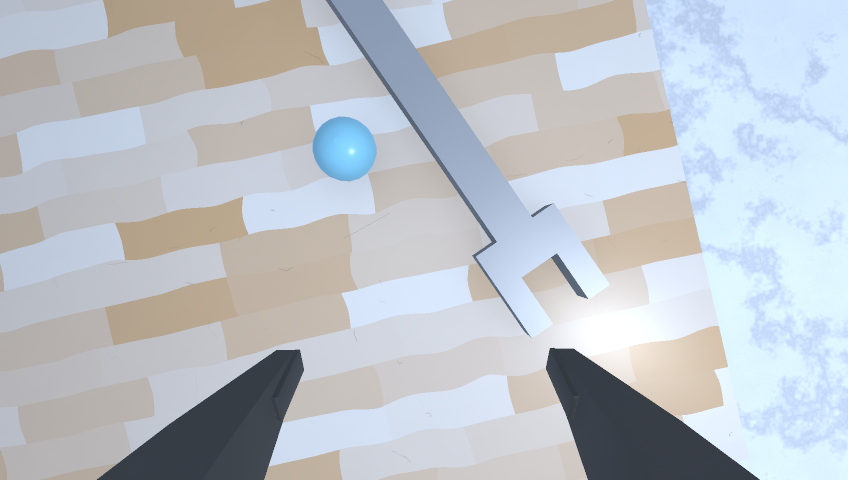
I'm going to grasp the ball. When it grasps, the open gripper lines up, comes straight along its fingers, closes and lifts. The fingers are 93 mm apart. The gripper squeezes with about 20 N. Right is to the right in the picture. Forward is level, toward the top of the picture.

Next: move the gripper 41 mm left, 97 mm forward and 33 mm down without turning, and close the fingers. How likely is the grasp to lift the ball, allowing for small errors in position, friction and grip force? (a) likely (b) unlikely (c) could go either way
a

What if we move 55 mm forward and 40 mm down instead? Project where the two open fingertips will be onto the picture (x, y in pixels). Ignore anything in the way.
[332, 221] and [517, 220]
